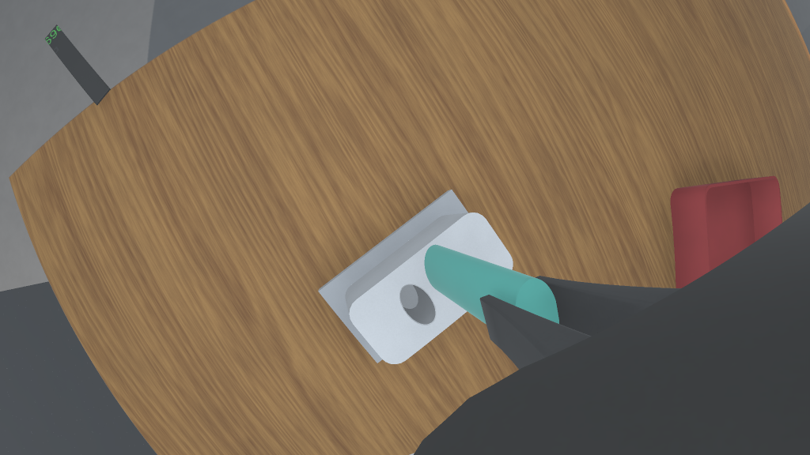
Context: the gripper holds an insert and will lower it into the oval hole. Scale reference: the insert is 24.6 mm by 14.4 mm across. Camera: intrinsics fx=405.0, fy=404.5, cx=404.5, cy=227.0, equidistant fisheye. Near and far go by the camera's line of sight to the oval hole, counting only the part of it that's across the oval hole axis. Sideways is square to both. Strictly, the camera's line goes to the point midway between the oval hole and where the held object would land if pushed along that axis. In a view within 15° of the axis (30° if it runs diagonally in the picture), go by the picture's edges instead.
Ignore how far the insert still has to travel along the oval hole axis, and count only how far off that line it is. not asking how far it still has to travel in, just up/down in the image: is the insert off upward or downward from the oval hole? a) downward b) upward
b
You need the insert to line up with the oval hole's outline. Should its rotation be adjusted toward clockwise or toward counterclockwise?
It should be adjusted toward counterclockwise.
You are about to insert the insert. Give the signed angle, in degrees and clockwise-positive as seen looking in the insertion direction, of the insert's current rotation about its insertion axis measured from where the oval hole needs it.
+21°
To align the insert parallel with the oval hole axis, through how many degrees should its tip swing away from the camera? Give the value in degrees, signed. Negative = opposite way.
+4
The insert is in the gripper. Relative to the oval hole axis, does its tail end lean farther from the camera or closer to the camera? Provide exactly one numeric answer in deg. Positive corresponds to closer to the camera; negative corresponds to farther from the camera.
-4
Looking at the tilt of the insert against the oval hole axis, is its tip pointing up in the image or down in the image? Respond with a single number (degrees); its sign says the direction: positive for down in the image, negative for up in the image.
-2
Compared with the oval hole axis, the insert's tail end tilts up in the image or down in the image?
Down
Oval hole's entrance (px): (418, 304)
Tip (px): (439, 268)
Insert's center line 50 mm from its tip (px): (479, 289)
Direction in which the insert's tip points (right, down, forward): [-0.22, -0.06, 0.97]
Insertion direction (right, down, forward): [-0.19, 0.00, 0.98]
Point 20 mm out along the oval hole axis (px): (427, 312)
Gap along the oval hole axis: 0.0132 m
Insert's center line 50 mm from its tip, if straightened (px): (475, 281)
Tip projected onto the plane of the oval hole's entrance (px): (432, 266)
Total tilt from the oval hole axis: 4 degrees
